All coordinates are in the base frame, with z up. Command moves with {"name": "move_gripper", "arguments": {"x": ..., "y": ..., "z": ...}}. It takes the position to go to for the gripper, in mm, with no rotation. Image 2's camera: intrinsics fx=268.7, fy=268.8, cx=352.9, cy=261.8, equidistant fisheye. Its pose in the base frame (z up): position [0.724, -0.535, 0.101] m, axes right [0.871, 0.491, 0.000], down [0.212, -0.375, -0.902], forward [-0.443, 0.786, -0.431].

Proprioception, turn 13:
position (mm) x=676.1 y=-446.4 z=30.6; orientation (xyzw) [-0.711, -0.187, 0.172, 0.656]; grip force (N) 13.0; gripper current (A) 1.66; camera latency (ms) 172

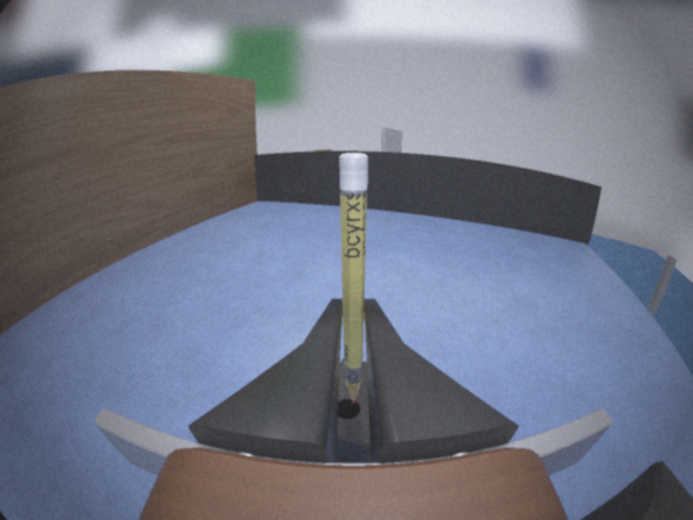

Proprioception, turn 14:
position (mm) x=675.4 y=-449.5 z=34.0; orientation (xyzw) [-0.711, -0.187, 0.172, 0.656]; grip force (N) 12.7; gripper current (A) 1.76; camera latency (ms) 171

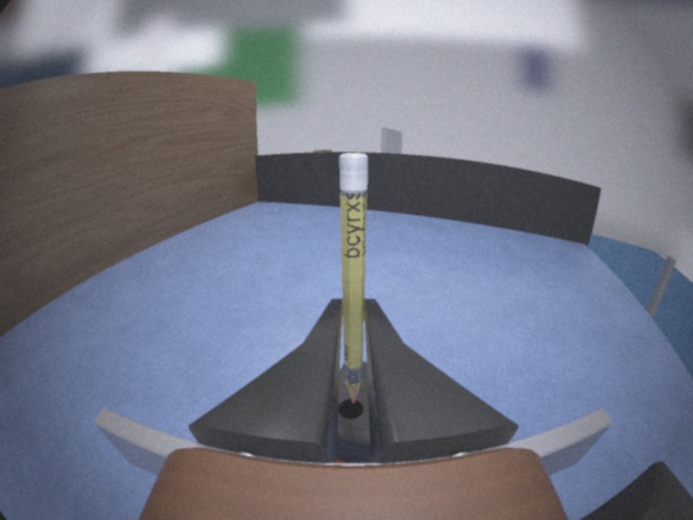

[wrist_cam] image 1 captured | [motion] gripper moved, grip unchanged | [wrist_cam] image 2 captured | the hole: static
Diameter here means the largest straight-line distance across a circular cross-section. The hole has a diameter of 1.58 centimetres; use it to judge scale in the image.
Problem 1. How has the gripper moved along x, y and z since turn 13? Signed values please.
x=-0.7 y=-3.1 z=3.4

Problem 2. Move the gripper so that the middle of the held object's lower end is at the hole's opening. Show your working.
Now at x=675.4 y=-449.5 z=34.0
Move by x=-3.2 y=2.1 z=-11.4
x: 675.4 - 3.2 = 672.2
y: -449.5 + 2.1 = -447.4
z: 34.0 - 11.4 = 22.6
Final answer: {"name": "move_gripper", "arguments": {"x": 672.2, "y": -447.4, "z": 22.6}}

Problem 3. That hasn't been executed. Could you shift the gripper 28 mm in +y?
{"name": "move_gripper", "arguments": {"x": 675.4, "y": -421.5, "z": 34.0}}
